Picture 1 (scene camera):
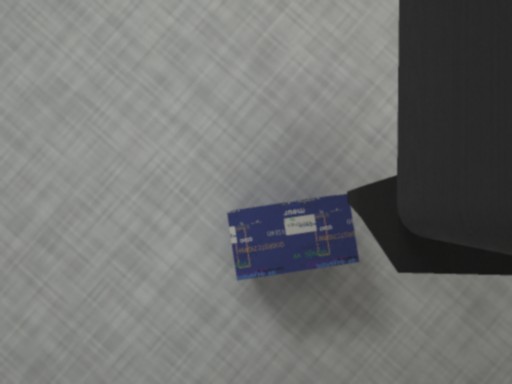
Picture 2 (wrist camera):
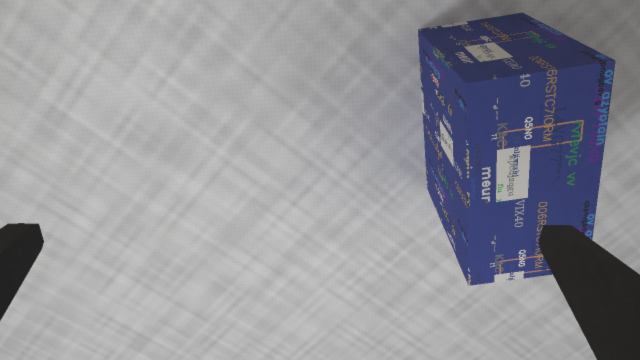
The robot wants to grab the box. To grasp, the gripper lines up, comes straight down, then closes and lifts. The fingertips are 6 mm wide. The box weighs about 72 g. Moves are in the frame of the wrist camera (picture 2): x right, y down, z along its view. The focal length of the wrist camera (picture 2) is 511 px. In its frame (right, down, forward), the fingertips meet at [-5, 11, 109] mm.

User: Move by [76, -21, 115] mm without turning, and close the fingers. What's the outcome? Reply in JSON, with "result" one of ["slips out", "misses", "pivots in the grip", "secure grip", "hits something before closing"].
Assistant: {"result": "secure grip"}

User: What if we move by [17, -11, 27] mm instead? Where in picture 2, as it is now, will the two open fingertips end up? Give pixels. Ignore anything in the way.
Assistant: [163, 179] and [560, 181]

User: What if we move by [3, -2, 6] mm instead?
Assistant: [69, 220] and [542, 221]
